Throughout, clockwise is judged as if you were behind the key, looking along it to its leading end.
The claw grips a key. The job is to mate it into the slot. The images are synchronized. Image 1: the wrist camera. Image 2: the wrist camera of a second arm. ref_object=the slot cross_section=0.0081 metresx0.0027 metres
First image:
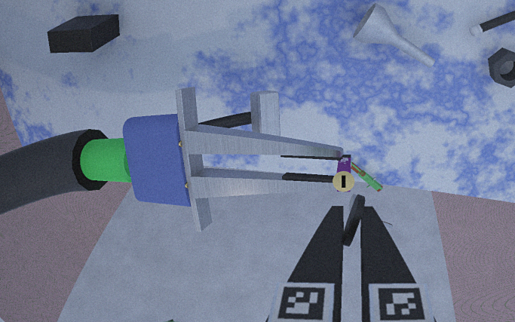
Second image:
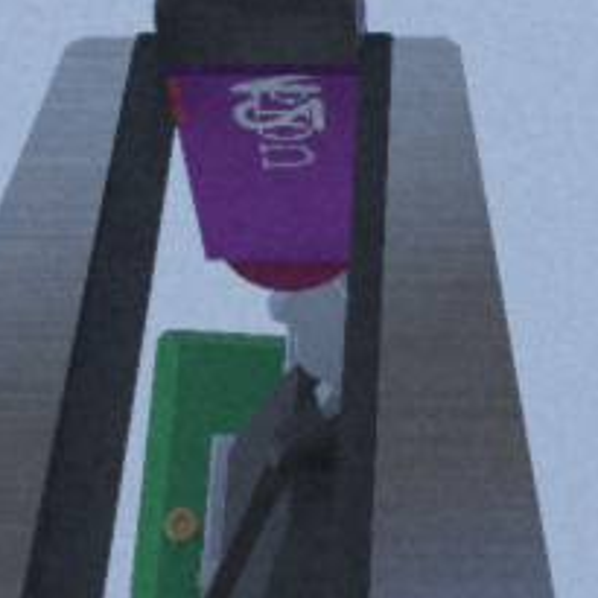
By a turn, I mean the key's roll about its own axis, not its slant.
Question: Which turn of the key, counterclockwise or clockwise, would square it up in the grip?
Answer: Counterclockwise
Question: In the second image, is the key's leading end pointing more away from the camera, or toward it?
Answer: Toward
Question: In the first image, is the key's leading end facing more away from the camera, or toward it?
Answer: Away
